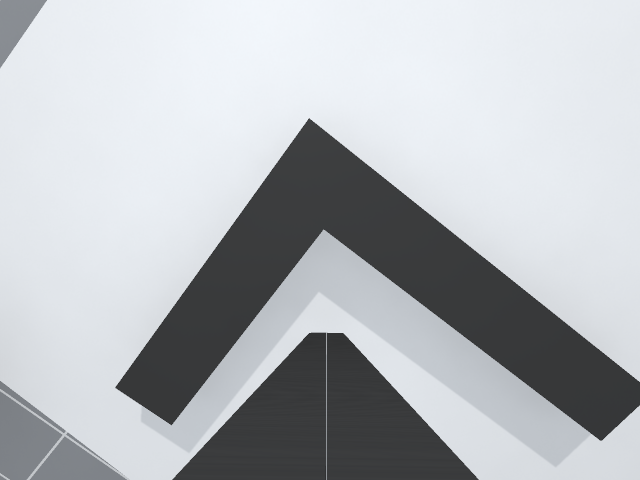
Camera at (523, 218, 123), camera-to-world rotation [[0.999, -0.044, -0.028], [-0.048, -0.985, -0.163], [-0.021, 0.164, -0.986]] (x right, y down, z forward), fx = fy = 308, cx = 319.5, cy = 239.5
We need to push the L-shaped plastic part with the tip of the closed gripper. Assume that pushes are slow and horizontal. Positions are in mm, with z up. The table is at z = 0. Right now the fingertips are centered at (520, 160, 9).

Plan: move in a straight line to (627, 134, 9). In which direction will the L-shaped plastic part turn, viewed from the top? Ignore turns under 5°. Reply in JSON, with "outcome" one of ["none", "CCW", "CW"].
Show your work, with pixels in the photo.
The push goes from (326, 337) to (597, 387).
In the photo, it goes mostly right.
The center of mass is at (365, 291).
The push's line passes below the center of mass.
Pushing right, below the center of mass, turns it counterclockwise.
Answer: {"outcome": "CCW"}

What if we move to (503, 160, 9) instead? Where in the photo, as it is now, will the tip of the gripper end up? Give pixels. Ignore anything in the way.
(284, 338)
